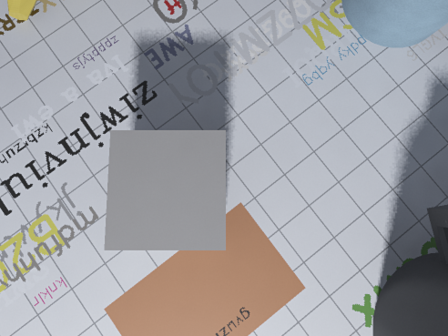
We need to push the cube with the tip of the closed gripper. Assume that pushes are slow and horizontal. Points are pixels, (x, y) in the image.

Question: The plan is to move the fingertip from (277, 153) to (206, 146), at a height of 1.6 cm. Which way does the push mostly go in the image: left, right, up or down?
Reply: left

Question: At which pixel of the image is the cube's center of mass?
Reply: (172, 189)

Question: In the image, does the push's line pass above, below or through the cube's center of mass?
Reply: Above it

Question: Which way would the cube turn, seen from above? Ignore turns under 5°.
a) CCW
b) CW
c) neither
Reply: a
